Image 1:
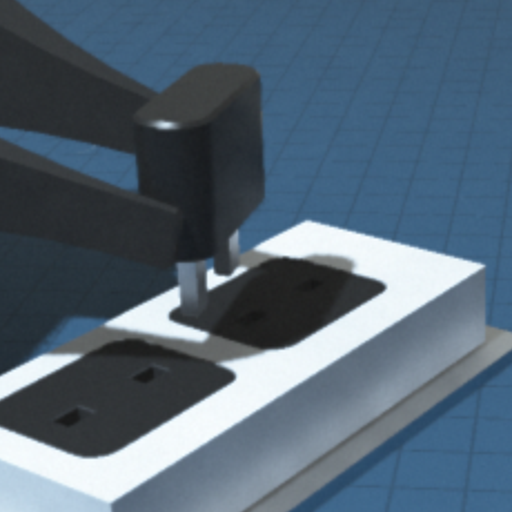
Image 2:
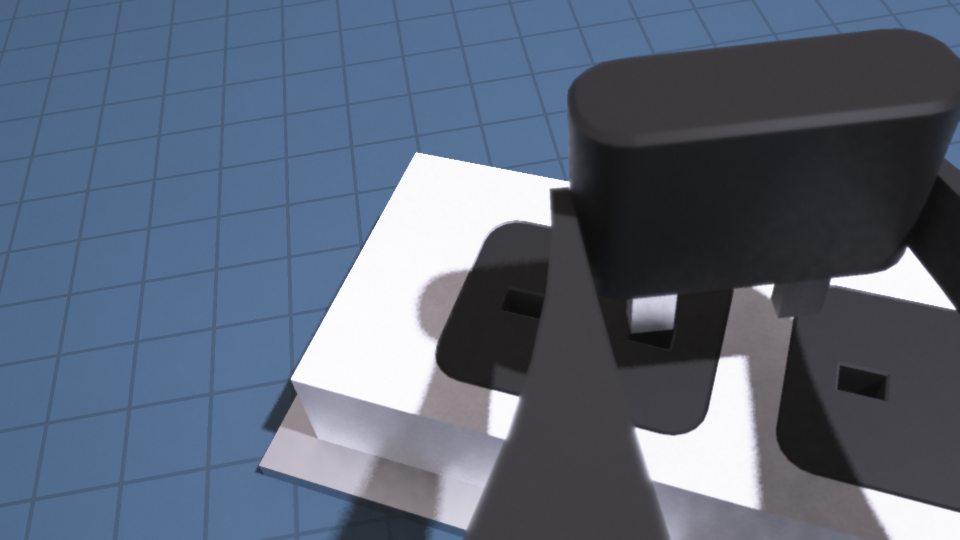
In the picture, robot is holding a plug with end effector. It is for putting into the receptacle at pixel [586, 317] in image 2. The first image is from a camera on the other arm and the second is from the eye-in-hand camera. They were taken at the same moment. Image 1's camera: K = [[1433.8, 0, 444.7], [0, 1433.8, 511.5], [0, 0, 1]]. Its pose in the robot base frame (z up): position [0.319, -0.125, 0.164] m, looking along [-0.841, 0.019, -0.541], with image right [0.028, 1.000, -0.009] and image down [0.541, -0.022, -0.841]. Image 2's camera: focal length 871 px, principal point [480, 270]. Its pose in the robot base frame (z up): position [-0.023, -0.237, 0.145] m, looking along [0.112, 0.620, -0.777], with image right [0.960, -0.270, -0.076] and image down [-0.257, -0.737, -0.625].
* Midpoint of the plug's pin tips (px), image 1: [211, 290]
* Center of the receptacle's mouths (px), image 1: [279, 300]
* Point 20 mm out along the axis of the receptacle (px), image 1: [273, 219]
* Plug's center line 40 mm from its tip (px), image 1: [200, 110]
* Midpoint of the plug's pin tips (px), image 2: [721, 315]
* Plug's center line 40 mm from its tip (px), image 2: [760, 107]
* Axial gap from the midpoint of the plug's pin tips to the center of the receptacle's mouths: 10 mm
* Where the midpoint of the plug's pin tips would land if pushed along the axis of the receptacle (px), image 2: [712, 352]
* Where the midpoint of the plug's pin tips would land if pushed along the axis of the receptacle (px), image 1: [215, 332]

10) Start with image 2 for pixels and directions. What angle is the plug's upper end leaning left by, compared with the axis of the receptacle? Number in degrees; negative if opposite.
+2

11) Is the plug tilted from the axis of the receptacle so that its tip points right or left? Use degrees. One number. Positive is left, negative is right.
-2

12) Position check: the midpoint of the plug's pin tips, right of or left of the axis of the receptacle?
Right

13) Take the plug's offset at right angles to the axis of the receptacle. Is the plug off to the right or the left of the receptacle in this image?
The right

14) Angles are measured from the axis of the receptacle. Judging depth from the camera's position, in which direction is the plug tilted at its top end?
Away from the camera's position

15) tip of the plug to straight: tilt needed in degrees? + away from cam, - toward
+2°

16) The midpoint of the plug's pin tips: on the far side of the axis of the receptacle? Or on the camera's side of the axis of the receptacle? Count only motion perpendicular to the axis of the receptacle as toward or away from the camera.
Camera's side

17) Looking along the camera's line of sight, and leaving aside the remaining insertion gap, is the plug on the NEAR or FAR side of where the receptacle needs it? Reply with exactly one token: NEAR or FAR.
NEAR

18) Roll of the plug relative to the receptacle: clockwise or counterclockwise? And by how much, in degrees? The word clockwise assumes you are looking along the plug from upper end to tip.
Counterclockwise, 23 degrees

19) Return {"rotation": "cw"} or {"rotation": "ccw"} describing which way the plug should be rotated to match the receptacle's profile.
{"rotation": "cw"}

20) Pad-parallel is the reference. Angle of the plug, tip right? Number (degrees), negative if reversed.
+1

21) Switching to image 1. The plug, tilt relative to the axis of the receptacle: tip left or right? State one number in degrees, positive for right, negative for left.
-2
